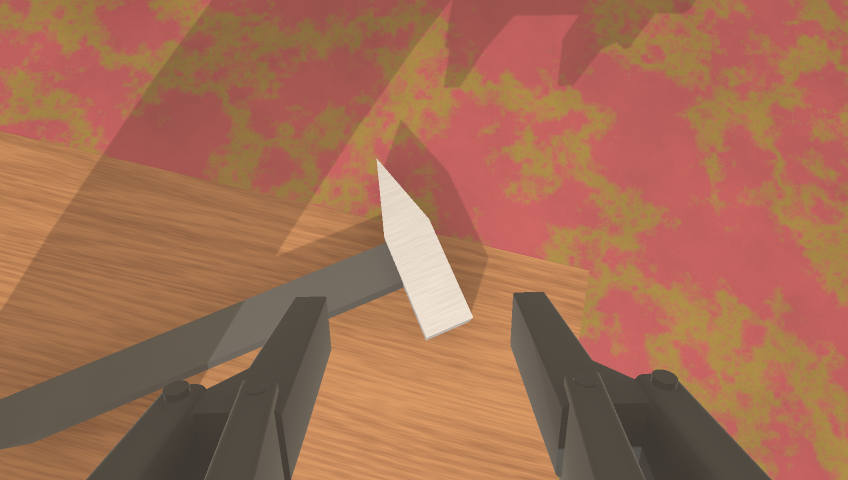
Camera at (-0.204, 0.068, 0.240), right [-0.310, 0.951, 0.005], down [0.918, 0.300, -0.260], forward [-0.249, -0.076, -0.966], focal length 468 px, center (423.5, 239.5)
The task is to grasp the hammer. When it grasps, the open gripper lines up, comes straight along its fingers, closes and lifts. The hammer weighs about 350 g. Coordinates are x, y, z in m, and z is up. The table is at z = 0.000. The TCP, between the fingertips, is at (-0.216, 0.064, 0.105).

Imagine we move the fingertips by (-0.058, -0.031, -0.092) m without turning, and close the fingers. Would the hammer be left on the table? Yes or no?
No

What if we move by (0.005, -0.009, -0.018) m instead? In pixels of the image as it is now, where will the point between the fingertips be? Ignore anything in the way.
(389, 332)

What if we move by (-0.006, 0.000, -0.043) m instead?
(426, 316)

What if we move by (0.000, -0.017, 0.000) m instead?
(364, 303)
